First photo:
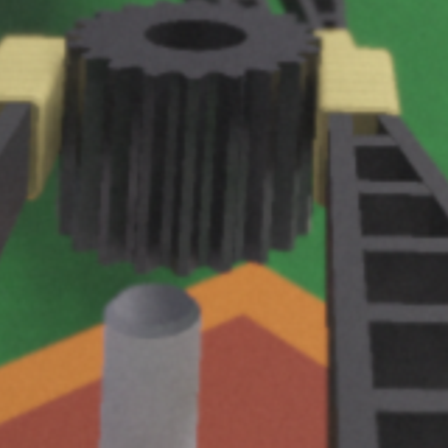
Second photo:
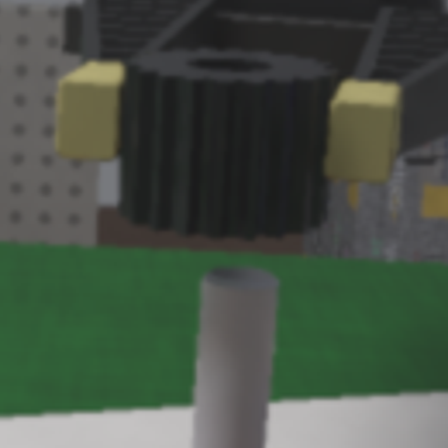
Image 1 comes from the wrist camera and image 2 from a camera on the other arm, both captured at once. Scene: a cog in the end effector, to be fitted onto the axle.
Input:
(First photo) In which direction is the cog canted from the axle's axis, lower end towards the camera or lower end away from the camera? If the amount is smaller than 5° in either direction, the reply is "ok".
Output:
ok
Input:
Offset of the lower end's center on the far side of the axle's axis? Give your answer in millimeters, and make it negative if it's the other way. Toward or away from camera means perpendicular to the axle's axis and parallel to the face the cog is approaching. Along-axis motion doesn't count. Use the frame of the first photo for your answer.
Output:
3.2
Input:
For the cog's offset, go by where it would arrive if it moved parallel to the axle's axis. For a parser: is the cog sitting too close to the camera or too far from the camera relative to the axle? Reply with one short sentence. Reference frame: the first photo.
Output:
It is too far from the camera.
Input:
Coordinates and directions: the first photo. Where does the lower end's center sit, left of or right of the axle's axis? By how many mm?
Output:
right, 3.5 mm
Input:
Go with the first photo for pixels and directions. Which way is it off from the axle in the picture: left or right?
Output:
Right
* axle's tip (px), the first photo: [153, 303]
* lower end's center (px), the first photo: [185, 215]
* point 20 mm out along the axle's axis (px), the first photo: [160, 145]
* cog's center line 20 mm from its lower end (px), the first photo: [194, 57]
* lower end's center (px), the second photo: [221, 215]
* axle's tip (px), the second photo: [240, 273]
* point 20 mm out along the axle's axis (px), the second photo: [250, 145]
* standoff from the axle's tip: 9.6 mm
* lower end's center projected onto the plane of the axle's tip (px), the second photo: [217, 276]
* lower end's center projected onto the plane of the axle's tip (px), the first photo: [182, 289]
